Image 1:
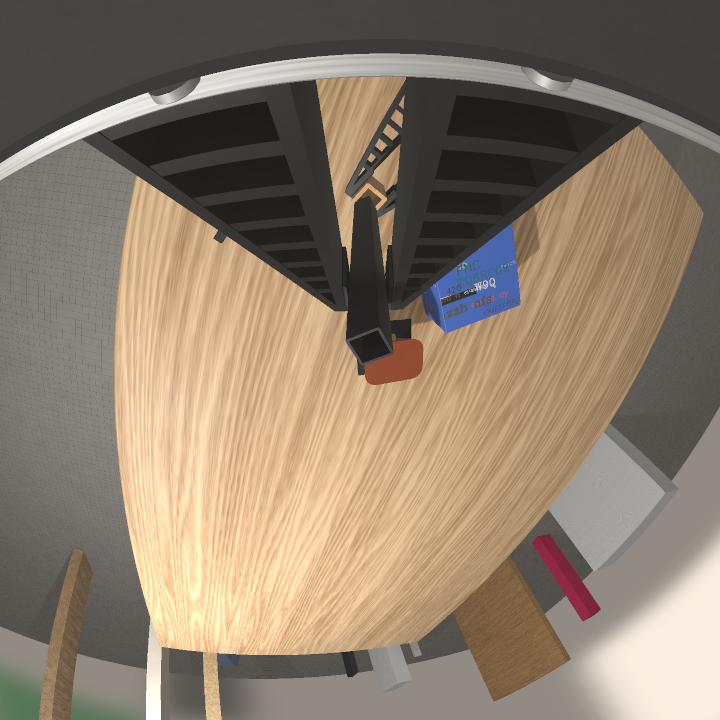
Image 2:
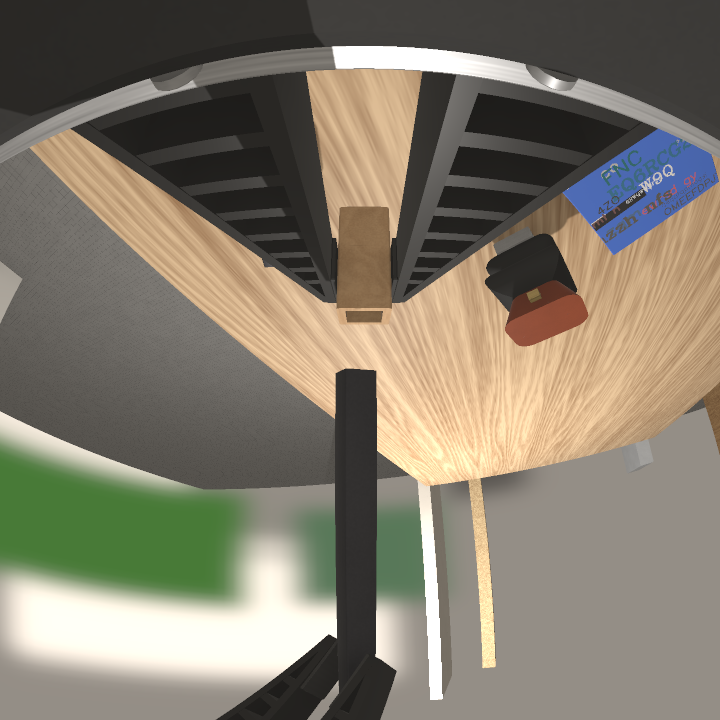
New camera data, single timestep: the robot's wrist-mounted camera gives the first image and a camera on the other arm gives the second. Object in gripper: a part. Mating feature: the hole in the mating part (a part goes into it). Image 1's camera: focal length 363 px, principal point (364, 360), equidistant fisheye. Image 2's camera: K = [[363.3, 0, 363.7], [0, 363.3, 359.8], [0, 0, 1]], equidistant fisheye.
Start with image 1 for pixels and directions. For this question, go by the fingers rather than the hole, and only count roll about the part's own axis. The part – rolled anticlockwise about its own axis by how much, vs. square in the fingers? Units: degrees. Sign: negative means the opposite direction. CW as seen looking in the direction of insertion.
24

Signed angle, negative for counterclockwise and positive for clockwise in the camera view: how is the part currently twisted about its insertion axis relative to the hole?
23°

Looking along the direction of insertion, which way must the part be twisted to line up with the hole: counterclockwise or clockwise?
counterclockwise
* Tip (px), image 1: (365, 206)
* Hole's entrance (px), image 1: (369, 200)
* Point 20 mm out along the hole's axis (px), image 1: (369, 209)
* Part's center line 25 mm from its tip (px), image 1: (365, 219)
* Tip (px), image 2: (355, 371)
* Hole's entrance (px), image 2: (364, 316)
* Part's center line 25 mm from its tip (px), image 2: (355, 454)
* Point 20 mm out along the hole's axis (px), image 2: (364, 379)
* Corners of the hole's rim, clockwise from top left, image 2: (345, 311), (383, 311), (381, 322), (347, 322)
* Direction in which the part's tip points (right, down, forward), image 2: [0.00, -0.98, 0.20]
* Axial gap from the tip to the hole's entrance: 1.75 cm
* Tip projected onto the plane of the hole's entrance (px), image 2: (356, 317)
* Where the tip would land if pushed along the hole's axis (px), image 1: (365, 198)
